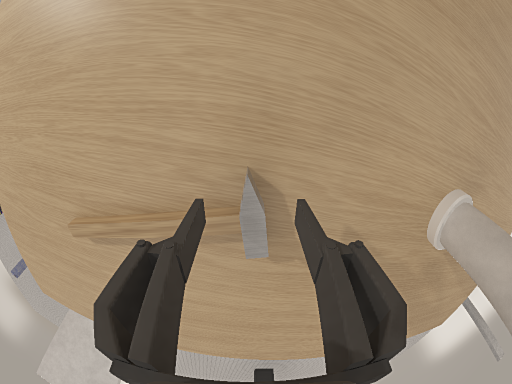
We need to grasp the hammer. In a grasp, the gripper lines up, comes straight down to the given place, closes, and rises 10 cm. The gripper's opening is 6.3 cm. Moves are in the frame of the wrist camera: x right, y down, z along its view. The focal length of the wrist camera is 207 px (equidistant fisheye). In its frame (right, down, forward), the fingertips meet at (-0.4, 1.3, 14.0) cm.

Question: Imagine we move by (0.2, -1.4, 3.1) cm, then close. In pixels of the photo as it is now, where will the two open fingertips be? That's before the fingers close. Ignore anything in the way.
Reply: (216, 190) and (291, 191)

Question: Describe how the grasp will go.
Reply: It's held firmly, and lifts cleanly.

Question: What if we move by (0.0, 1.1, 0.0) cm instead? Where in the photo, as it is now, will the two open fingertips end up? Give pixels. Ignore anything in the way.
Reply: (205, 227) and (295, 227)

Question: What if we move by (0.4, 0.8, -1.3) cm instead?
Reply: (205, 225) and (304, 225)

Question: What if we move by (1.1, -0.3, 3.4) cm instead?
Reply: (226, 203) and (300, 204)

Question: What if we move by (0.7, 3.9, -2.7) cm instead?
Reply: (207, 279) and (313, 278)

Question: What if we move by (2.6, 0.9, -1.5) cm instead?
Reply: (241, 228) and (339, 226)

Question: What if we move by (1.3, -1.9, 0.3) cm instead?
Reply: (223, 183) and (312, 184)

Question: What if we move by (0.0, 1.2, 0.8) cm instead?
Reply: (207, 226) and (293, 226)
